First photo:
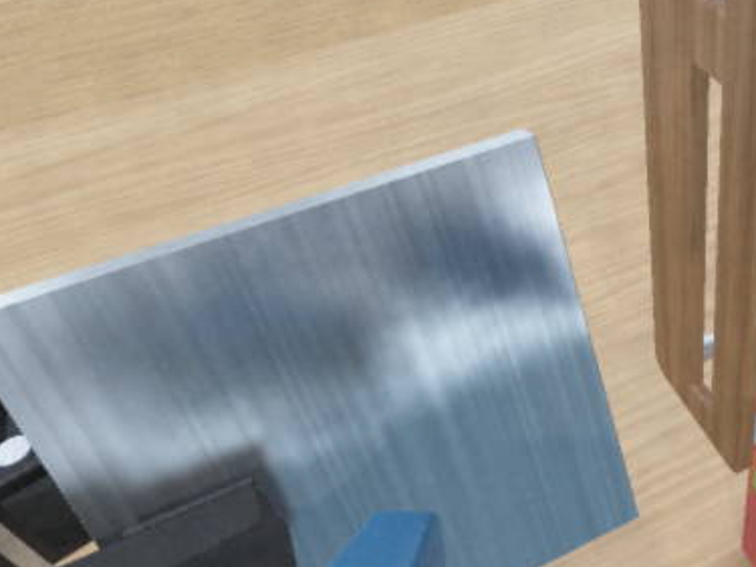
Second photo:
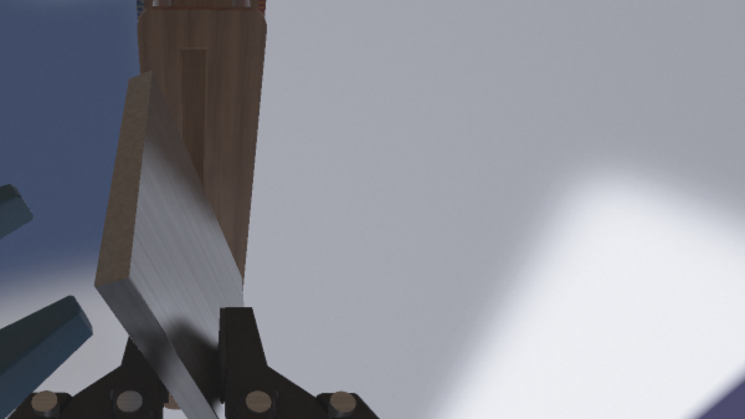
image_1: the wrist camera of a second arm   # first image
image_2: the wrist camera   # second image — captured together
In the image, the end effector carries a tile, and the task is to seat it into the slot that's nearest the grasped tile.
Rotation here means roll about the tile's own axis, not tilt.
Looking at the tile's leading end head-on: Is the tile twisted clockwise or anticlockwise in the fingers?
clockwise
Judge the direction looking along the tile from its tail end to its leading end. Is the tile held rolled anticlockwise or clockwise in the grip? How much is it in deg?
anticlockwise, 20.9 degrees
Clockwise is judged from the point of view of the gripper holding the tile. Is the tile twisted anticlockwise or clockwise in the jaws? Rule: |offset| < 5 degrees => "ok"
anticlockwise
